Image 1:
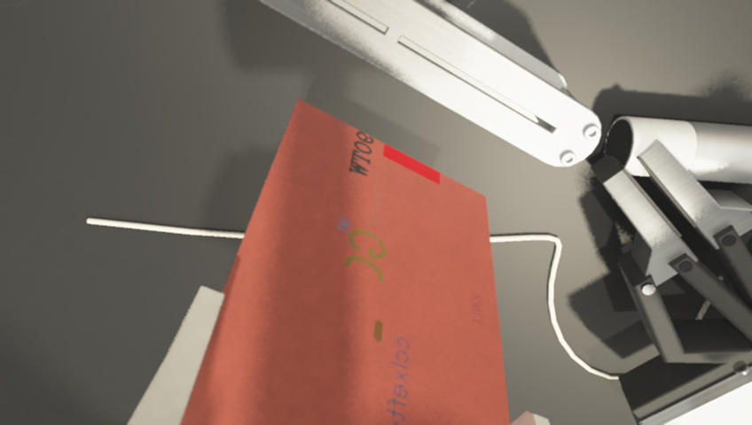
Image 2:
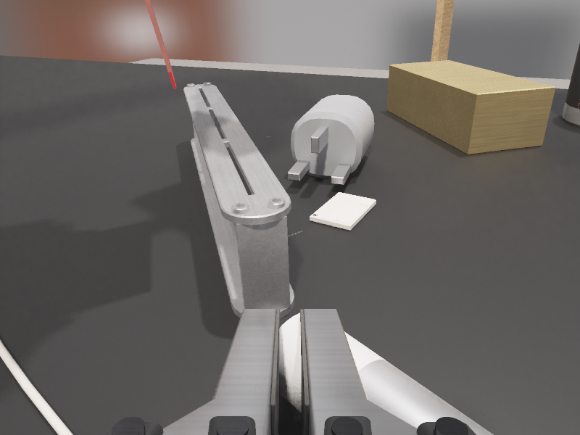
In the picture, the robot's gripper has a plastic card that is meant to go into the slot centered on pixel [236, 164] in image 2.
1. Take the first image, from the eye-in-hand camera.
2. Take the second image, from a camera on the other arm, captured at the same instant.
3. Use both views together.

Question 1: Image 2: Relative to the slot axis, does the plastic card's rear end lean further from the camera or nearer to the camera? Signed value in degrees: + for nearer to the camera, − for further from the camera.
1

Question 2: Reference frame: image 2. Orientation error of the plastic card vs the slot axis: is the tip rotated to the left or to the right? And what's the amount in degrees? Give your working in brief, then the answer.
Tip at (172, 75)
20 mm back along its center line: (152, 14)
If it were straight, that would be at (162, 13)
The difference has a component of 10.7 px to the left
At about 3.1 px/mm, that's 10.7 / 3.1 = 3.5 mm
Its rear end leans asin(3.5 / 20) = 10° that way, so its tip points to the right
So: right, 10 degrees

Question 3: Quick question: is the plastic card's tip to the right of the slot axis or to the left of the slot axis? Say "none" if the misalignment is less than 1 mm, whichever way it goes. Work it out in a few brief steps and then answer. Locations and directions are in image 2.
Tip at (172, 75), slot at (236, 164)
Gap along the axis ≈ 28.8 mm
Pushed straight in, it lands at (183, 153)
Its miss has a component of 51.7 px to the left
Scale that way ≈ 2.75 px/mm
Offset = 51.7 / 2.75 = 18.8 mm
So: left

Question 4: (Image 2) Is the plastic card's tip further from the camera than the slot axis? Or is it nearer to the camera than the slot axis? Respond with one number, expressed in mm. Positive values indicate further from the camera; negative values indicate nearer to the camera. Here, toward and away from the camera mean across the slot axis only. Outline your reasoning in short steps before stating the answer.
Image 2: tip at (172, 75), slot at (236, 164)
Image 1: tip at (396, 151), slot at (481, 87)
Let g be the gap along the axis, d the offset away from image 2's camera, and s the offset to the right in image 2
s ≈ -18.8 mm
In image 2 it looks 32.7 mm out along the axis: 0.94 g + 0.34 d + 0.02 s = 32.7
In image 1 it looks 4.3 mm out along the axis: 0.39 g - 0.82 d - 0.41 s = 4.3
Solving: g = 28.7 mm, d = 17.8 mm
So: 17.8
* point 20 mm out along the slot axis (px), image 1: (494, 115)
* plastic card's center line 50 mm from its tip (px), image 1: (379, 317)
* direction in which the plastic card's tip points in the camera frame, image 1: [0.09, -0.68, 0.73]
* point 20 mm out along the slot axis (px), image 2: (231, 107)
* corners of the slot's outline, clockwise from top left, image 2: (223, 142), (228, 141), (254, 193), (248, 194)
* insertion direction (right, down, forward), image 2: [0.03, 0.89, 0.46]
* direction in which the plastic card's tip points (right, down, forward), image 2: [0.20, 0.85, 0.49]
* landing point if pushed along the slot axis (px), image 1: (393, 106)

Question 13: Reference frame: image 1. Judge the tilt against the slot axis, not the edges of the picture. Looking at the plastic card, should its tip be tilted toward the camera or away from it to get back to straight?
away

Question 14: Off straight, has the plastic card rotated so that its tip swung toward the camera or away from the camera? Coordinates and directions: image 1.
Toward the camera
